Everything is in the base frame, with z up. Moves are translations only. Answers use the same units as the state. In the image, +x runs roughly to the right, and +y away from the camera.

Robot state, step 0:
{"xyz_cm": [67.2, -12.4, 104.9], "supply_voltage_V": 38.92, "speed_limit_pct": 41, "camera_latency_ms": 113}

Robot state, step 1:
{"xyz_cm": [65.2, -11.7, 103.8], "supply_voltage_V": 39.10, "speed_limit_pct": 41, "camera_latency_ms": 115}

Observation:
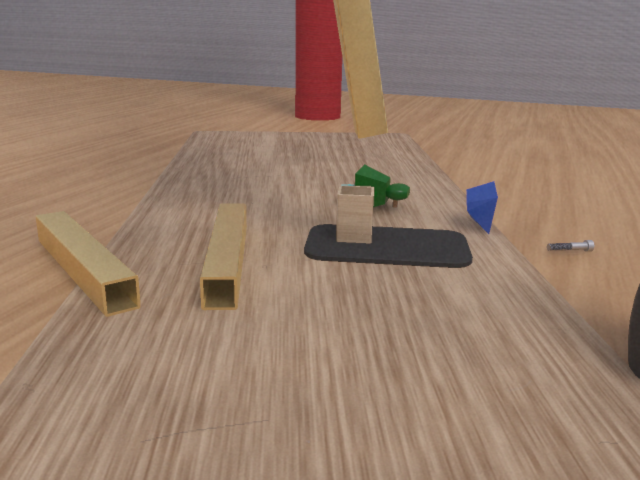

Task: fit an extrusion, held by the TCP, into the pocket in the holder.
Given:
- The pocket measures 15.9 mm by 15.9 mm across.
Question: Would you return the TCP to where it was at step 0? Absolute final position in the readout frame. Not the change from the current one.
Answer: [67.2, -12.4, 104.9]

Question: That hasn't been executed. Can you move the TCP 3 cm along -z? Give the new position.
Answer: [65.2, -11.7, 100.8]
